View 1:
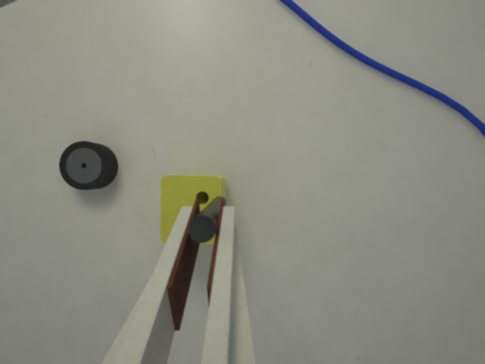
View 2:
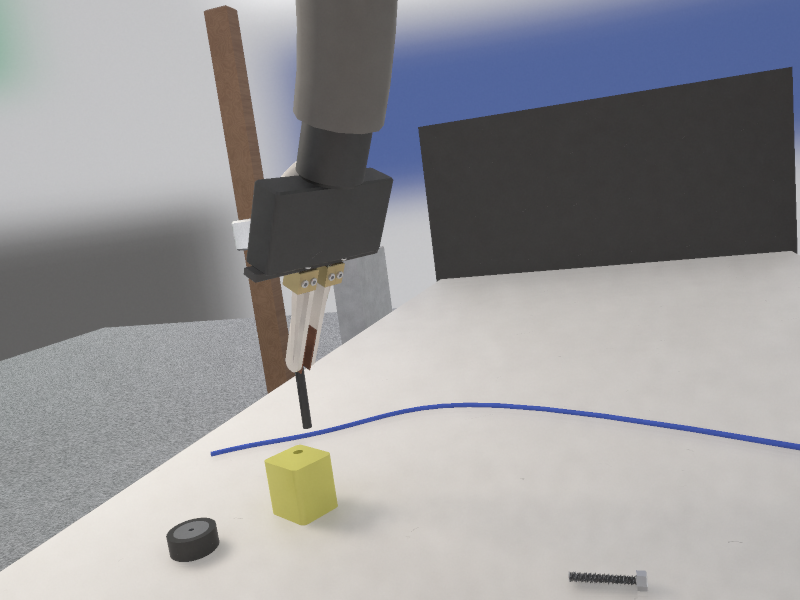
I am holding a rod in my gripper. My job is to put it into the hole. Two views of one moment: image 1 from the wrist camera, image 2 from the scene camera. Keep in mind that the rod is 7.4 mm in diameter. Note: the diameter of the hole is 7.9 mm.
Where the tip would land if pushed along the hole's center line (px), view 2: (310, 446)
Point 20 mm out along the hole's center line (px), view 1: (196, 201)
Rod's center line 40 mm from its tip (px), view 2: (300, 378)
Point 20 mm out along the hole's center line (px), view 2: (294, 427)
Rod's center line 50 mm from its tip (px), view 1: (210, 216)
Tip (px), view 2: (307, 427)
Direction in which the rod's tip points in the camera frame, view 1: [-0.04, -0.01, 1.00]
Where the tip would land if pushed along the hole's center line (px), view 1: (222, 199)
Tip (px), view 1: (219, 202)

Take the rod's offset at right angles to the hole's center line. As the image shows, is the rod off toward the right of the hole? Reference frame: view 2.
Yes

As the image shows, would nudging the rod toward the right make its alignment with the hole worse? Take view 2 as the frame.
Yes

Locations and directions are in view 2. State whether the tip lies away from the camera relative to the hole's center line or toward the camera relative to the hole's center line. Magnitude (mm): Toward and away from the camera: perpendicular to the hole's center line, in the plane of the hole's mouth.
Away, 6 mm

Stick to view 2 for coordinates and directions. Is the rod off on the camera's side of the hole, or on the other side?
the other side
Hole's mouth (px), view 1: (202, 197)
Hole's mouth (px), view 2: (298, 451)
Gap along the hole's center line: 16 mm
